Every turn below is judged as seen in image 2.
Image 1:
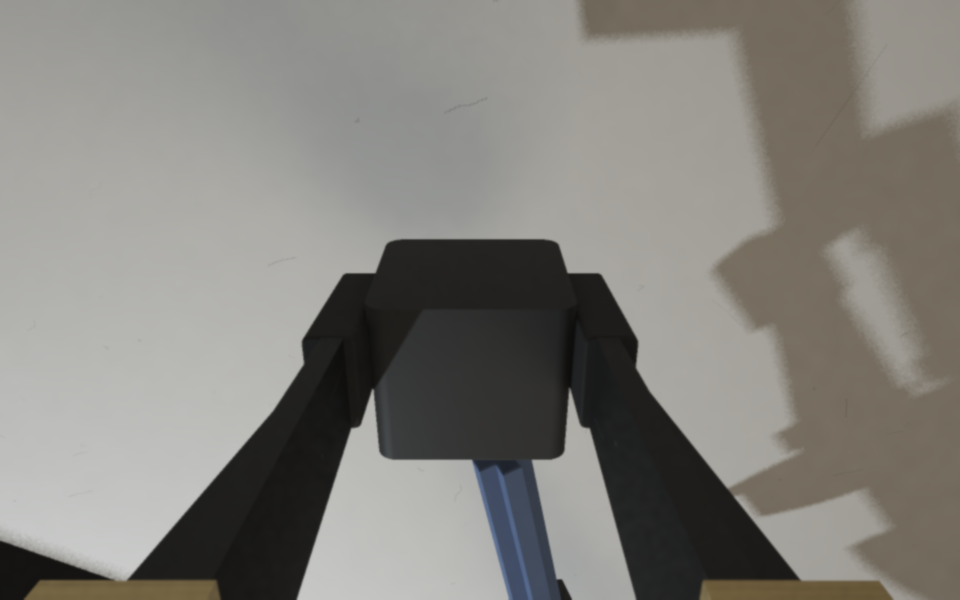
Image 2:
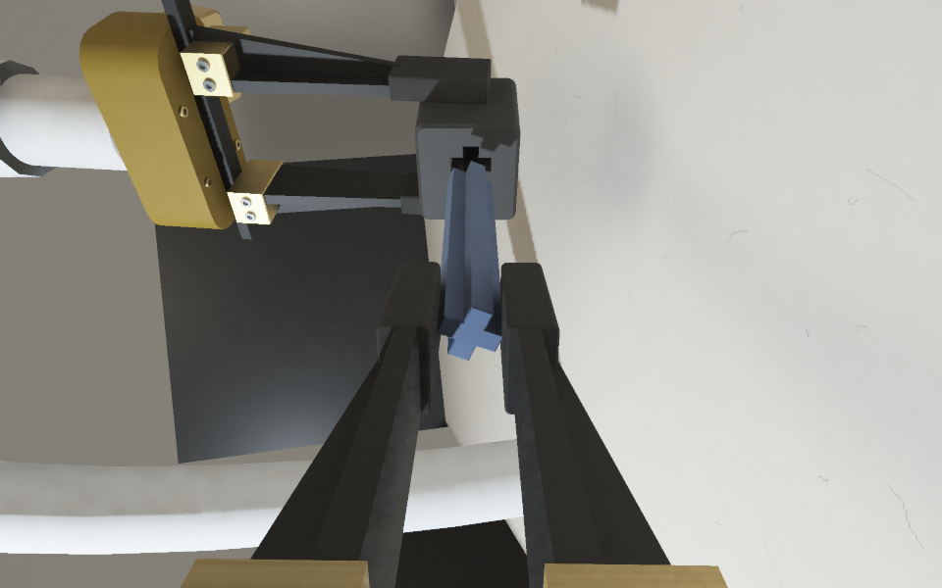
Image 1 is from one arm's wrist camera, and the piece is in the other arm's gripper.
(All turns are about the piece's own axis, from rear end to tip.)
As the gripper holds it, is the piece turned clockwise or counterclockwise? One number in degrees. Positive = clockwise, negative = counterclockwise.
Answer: +22
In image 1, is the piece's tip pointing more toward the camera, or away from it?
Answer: toward
